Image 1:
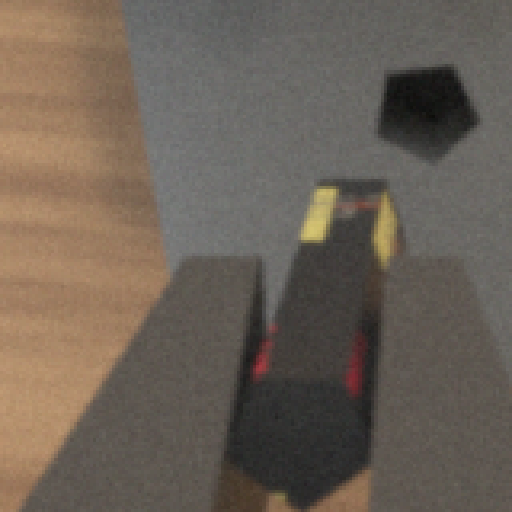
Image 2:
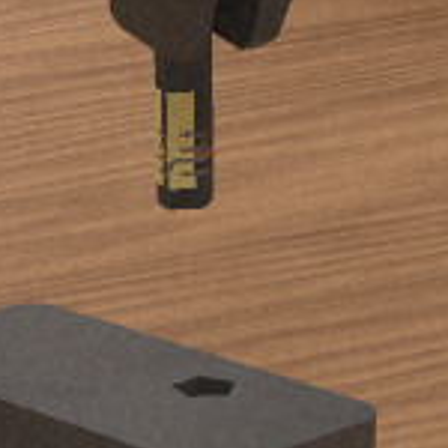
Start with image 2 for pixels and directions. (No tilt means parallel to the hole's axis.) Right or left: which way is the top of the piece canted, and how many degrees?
Left, 3 degrees
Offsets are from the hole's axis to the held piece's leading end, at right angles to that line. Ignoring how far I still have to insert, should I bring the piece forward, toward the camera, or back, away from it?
I should bring it back.
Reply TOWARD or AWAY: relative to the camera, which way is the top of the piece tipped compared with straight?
AWAY
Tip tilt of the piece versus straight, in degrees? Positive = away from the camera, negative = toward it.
-2°
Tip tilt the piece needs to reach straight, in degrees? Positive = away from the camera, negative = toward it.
+2°
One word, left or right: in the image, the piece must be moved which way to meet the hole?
right
